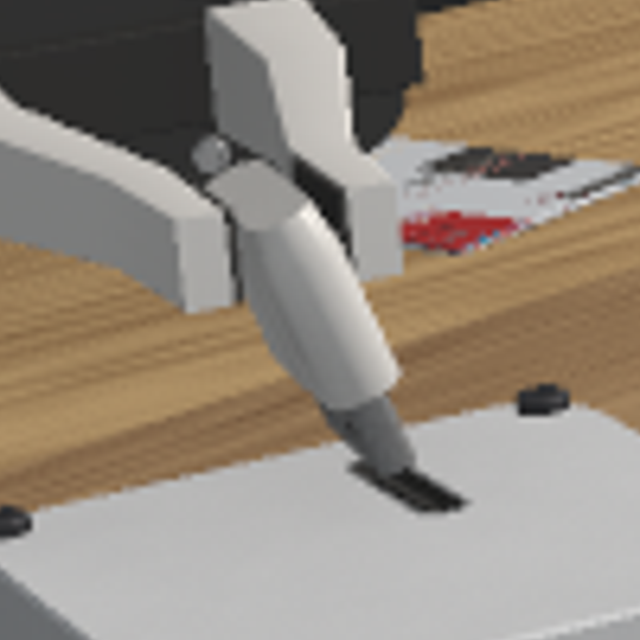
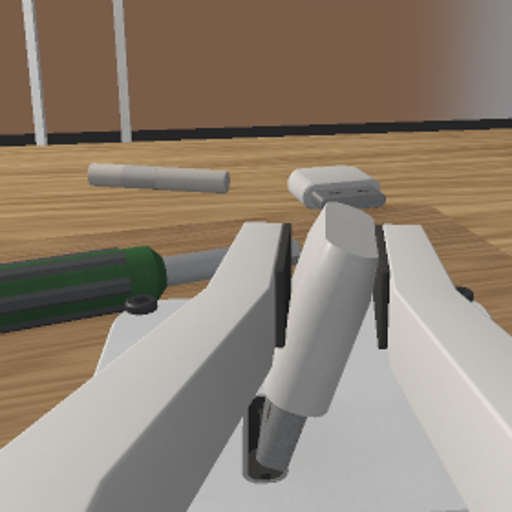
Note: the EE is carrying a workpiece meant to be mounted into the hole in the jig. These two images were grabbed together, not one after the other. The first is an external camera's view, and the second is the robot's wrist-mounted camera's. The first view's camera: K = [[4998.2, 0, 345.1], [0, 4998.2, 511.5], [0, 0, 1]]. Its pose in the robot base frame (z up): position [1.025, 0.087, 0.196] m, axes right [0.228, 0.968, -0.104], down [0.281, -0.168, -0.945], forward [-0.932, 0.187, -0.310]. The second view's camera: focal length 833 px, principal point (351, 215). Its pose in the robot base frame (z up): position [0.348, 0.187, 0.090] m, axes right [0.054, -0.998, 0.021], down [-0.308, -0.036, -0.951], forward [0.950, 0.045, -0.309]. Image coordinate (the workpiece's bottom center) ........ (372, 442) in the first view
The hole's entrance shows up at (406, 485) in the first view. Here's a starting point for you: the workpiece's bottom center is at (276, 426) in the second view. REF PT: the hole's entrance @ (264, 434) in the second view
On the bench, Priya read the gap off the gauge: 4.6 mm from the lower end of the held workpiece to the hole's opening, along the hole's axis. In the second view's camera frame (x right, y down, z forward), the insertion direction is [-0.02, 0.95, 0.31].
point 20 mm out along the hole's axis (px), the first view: (389, 326)
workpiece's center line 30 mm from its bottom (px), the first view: (272, 231)
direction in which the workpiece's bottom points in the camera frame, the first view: [0.39, 0.83, 0.41]
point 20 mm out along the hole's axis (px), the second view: (262, 325)
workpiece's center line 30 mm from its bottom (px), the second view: (339, 257)
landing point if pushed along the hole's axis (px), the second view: (276, 451)
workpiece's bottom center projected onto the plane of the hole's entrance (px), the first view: (376, 478)

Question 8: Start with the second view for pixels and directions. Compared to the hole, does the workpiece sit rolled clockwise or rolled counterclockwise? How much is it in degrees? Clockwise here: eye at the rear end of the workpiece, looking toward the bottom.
clockwise, 5.8 deg

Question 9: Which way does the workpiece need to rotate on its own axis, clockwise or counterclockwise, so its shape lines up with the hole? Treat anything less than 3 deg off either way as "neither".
counterclockwise

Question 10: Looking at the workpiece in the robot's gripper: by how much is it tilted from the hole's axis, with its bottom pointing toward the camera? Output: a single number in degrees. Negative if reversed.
0.5

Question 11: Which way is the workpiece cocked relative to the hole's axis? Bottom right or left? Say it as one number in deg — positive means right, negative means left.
-18.8

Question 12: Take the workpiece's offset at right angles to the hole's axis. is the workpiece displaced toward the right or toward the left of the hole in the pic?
toward the right

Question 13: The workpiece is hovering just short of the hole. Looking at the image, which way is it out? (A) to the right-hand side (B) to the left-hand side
A

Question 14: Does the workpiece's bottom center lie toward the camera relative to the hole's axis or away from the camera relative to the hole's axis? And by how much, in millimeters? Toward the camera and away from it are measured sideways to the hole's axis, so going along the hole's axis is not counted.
toward, 5 mm

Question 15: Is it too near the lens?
Yes

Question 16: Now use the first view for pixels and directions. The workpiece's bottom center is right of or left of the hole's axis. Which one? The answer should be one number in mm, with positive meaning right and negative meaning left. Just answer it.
-4

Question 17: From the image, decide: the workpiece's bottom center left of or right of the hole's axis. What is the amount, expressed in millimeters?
left, 4 mm
